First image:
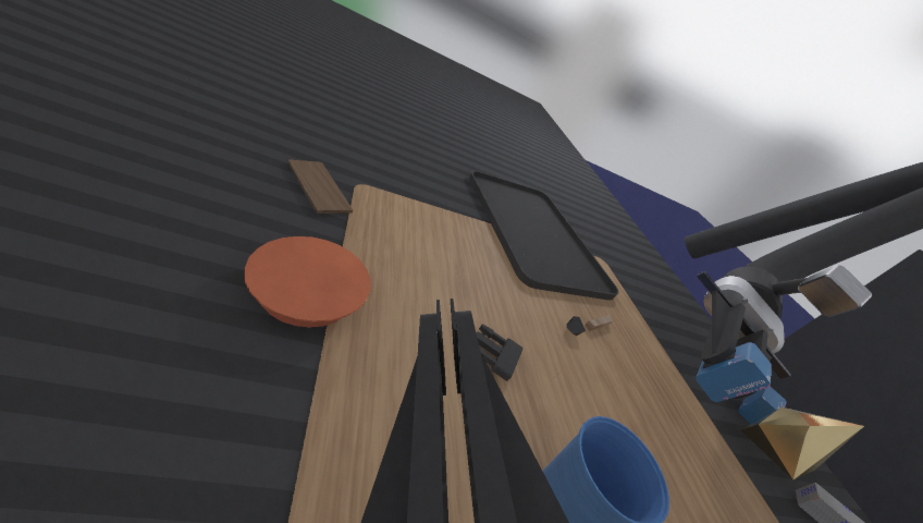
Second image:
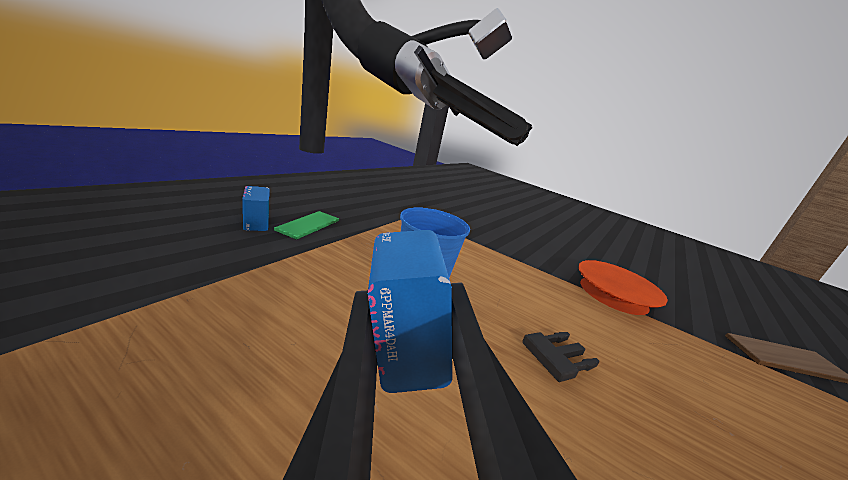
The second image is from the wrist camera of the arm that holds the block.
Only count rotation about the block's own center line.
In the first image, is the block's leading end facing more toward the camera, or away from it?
toward
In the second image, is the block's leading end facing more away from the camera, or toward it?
away
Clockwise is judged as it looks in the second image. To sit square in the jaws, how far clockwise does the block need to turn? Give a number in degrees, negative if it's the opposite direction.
0
